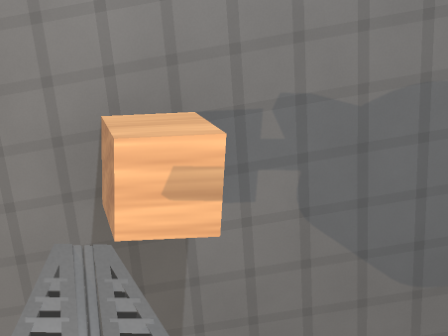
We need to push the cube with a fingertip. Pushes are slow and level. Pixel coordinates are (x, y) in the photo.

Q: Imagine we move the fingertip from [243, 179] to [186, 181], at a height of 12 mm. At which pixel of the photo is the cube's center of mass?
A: [157, 172]

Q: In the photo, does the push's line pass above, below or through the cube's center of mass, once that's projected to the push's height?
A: Below it

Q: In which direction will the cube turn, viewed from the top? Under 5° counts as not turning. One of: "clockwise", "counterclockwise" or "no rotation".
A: clockwise
